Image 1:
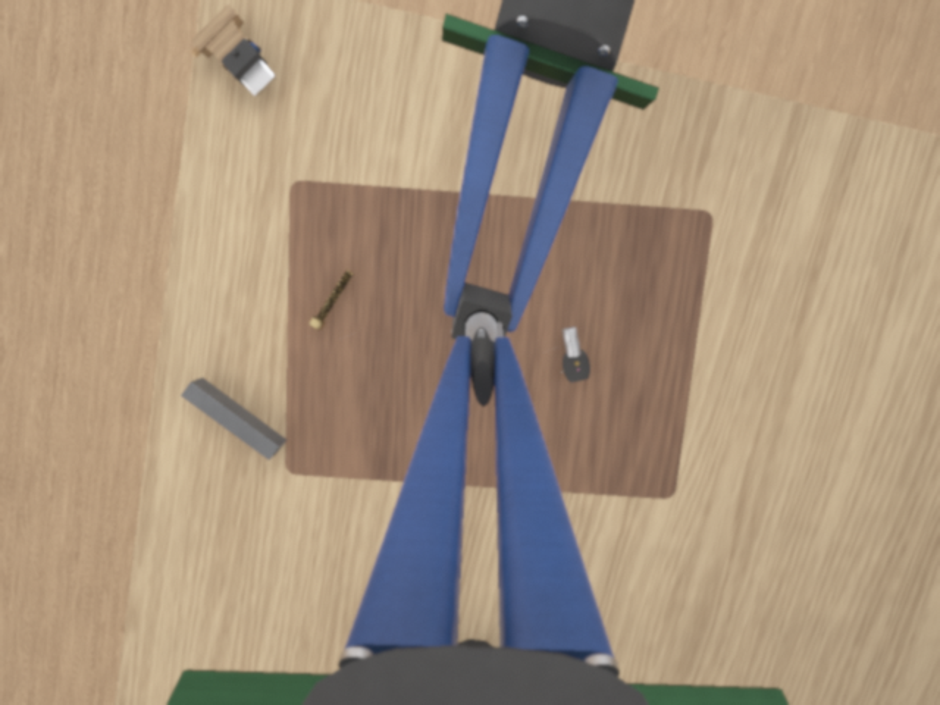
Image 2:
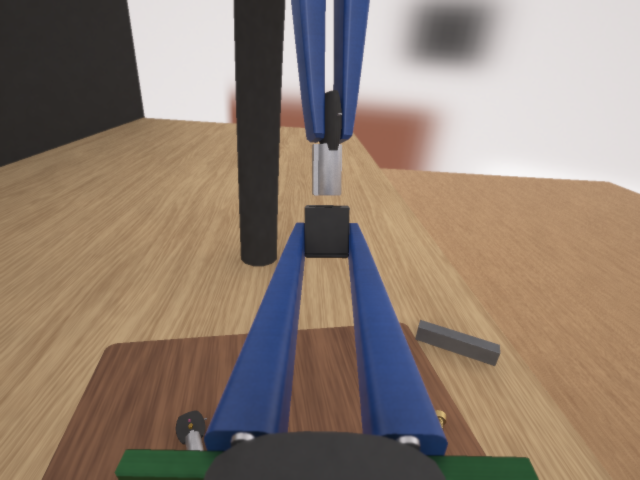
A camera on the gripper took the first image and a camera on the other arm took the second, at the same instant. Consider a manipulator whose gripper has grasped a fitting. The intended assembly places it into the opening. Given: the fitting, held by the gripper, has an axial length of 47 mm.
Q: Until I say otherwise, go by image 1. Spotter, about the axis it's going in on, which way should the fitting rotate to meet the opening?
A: Clockwise
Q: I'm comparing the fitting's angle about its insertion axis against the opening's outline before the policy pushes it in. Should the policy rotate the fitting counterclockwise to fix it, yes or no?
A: No.
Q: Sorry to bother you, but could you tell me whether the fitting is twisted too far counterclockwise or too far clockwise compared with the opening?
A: Counterclockwise
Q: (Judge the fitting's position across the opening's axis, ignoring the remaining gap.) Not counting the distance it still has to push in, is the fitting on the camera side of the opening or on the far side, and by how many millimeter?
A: On the camera side, 2.3 mm.
